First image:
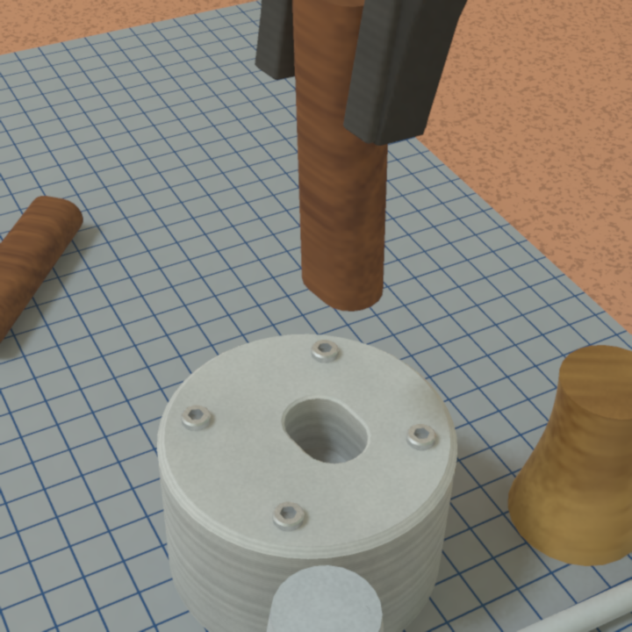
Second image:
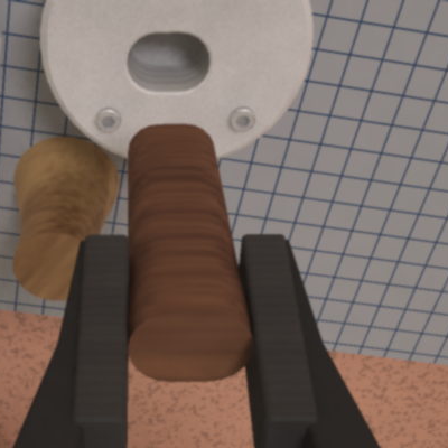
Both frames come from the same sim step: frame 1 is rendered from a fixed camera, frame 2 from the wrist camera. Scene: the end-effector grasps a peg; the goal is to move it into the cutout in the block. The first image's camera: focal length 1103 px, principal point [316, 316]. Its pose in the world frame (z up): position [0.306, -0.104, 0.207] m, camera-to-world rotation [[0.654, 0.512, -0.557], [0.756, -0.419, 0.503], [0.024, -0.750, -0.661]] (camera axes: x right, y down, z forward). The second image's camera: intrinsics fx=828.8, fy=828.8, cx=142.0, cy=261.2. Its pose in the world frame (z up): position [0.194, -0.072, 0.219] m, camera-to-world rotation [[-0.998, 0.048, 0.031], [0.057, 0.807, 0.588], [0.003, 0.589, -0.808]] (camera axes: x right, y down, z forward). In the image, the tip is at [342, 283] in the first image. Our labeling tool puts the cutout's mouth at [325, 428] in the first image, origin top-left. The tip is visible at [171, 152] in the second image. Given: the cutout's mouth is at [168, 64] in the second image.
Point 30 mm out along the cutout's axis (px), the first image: [330, 320]
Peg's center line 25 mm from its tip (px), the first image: [342, 171]
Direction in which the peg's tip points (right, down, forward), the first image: [0.02, 0.74, 0.67]
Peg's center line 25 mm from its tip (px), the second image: [177, 218]
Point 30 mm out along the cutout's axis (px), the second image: [172, 123]
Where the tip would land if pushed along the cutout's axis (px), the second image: [166, 72]
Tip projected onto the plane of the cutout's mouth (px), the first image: [334, 425]
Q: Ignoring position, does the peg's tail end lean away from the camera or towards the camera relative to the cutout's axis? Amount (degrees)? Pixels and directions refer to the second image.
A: Towards, 2°
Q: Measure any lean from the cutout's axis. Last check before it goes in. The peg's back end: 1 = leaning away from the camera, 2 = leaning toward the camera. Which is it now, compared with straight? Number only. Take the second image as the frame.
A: 2
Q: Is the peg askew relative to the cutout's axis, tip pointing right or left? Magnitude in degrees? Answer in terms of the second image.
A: Left, 1°
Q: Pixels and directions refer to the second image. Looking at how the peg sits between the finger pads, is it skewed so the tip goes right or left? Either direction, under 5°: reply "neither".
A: neither
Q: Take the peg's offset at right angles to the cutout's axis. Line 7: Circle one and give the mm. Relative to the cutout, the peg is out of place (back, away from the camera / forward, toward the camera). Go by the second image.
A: Back, away from the camera, 1.9 mm
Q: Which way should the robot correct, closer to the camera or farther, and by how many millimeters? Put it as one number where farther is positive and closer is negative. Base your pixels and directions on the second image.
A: -1.9 mm
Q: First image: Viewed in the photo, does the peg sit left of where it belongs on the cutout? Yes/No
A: No
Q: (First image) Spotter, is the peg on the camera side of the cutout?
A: No
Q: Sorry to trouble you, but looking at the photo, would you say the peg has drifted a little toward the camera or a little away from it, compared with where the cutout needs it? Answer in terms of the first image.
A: away
